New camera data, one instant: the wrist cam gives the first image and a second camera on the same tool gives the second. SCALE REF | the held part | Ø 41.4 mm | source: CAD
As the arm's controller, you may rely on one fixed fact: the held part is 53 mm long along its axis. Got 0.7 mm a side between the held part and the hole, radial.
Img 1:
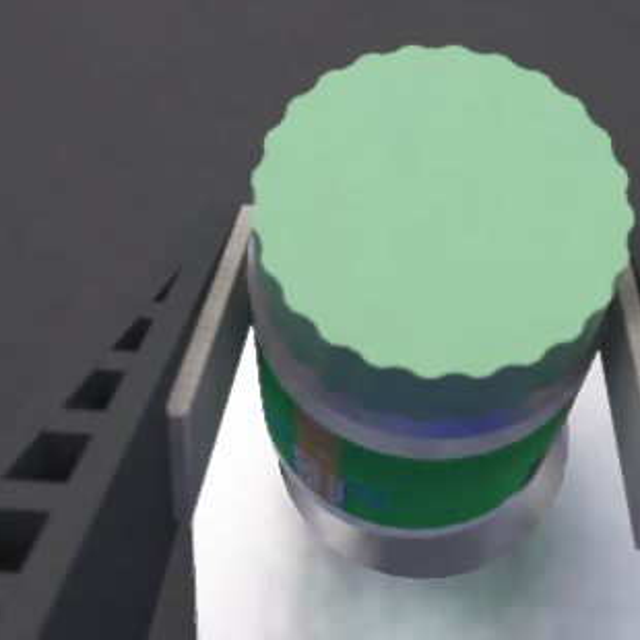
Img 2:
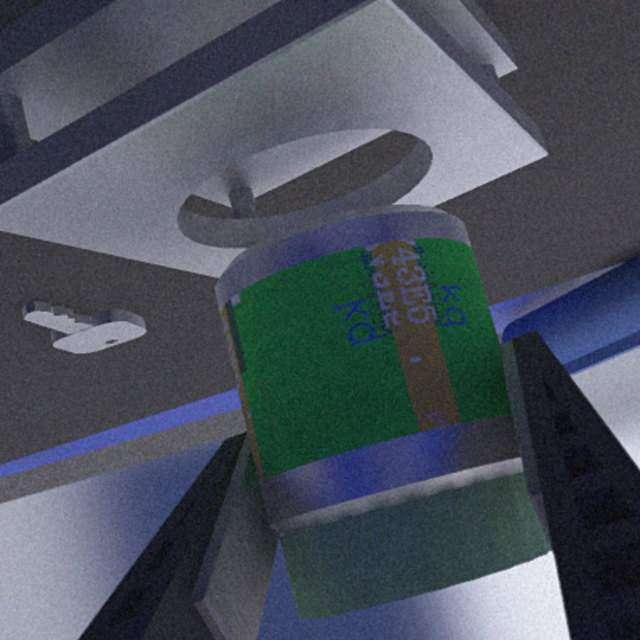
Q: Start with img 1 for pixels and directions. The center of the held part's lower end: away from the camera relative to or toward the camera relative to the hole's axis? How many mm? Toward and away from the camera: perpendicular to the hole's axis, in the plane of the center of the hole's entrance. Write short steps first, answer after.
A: Img 1: leading end at x=411, y=391, hole at x=422, y=427
Img 2: leading end at x=338, y=252, hole at x=307, y=195
Let g be the gap along the axis, d the offset away from img 1's camera, and s the offset to the right in img 1
s ≈ -2.1 mm
In img 1 it looks 4.7 mm out along the axis: 0.34 g + 0.94 d + 0.02 s = 4.7
In img 2 it looks 10.2 mm out along the axis: 0.93 g + 0.36 d + 0.07 s = 10.2
Solving: g = 10.7 mm, d = 1.2 mm
Final answer: away, 1.2 mm
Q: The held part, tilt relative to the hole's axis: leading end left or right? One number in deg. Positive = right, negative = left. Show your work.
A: Leading end at x=411, y=391
50 mm back along its center line: x=440, y=214
If it were straight, that would be at x=423, y=214
The difference has a component of 17.1 px right
At about 9.54 px/mm, that's 17.1 / 9.54 = 1.8 mm
Its tail end leans asin(1.8 / 50) = 2° that way, so its leading end points left
Final answer: -2
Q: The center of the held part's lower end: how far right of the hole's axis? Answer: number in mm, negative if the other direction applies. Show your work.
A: Leading end at x=411, y=391, hole at x=422, y=427
Gap along the axis ≈ 10.6 mm
Pushed straight in, it lands at x=409, y=418
Its miss has a component of 14.0 px left
Scale that way ≈ 6.83 px/mm
Offset = 14.0 / 6.83 = 2.0 mm
Final answer: -2.0
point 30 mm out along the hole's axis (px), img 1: x=430, y=344
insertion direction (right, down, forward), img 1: [-0.03, 0.54, 0.84]
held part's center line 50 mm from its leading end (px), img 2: x=419, y=559
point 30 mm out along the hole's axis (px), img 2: x=358, y=368
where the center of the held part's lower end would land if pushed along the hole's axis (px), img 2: x=321, y=192
